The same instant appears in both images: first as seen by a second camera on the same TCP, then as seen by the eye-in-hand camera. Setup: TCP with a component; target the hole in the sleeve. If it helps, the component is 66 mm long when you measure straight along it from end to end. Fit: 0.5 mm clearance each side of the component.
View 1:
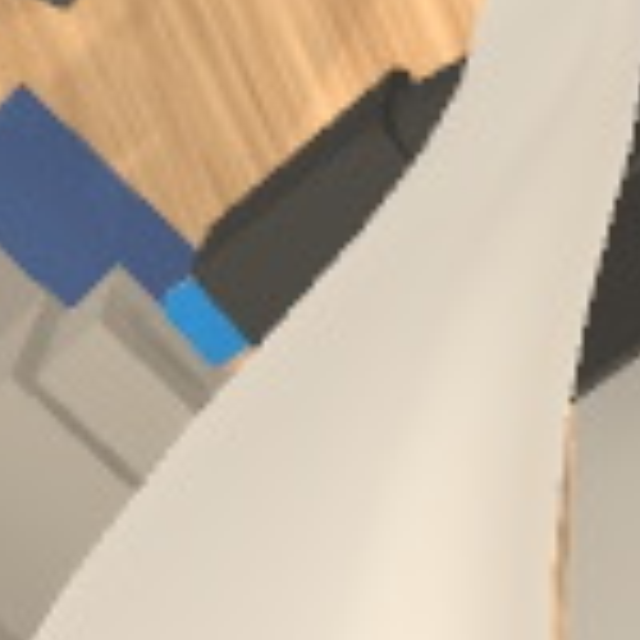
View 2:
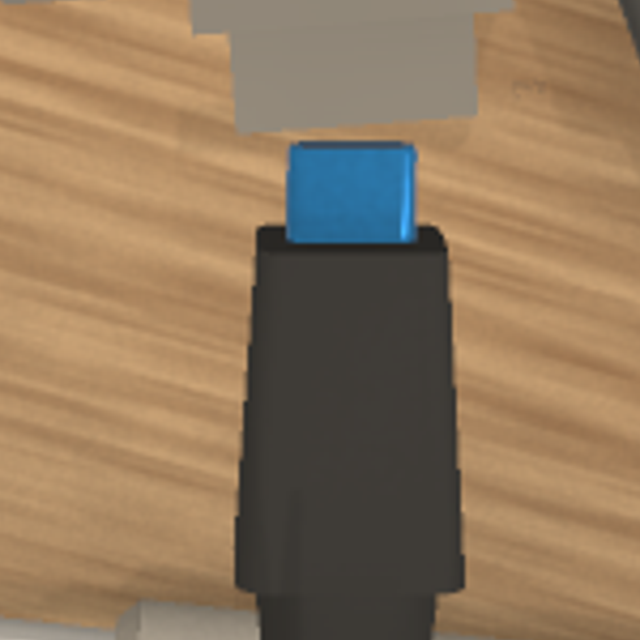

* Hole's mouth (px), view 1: [168, 348]
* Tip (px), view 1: [191, 332]
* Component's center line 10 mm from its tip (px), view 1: [286, 263]
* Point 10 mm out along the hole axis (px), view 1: [259, 264]
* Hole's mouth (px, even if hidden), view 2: [352, 102]
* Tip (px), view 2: [352, 144]
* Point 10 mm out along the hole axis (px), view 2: [362, 260]
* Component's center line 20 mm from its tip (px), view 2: [348, 470]
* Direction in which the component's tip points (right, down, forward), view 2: [0.00, -0.98, -0.20]
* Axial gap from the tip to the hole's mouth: 2.5 mm
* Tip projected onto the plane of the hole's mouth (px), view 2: [349, 104]
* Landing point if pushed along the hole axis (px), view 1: [169, 353]

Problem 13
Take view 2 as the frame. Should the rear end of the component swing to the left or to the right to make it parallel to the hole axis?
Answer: Right

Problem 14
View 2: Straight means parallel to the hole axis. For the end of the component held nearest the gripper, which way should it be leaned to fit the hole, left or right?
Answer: right

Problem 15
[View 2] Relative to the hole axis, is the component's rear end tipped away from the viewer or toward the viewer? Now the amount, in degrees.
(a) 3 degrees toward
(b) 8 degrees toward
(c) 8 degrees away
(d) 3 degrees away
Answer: b

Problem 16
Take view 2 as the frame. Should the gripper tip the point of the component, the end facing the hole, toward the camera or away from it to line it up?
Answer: Toward the camera

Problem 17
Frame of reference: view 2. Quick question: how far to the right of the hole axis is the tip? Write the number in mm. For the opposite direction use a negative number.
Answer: -0.2

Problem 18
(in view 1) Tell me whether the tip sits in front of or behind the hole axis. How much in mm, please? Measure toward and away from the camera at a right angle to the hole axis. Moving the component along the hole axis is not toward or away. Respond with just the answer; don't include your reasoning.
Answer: In front, 0.3 mm
